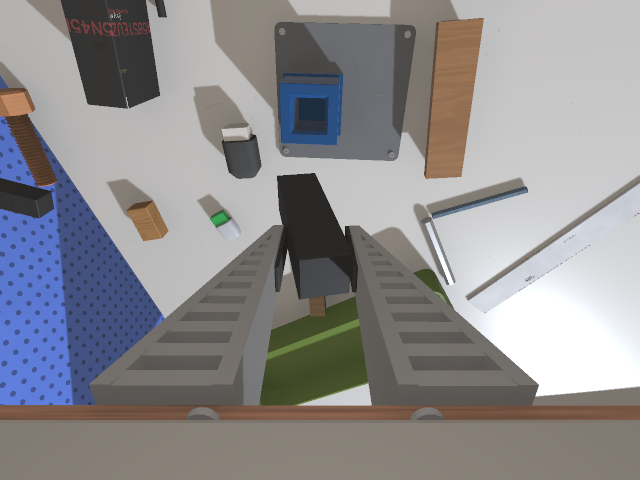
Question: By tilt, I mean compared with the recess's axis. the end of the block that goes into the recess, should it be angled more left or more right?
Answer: right
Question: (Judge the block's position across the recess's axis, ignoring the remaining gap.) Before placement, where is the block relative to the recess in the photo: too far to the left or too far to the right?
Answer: It's too far to the right.
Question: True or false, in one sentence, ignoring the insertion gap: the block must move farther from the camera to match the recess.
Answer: False, it must not move farther from the camera.
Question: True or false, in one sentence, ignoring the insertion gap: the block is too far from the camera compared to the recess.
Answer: True, it is too far from the camera.
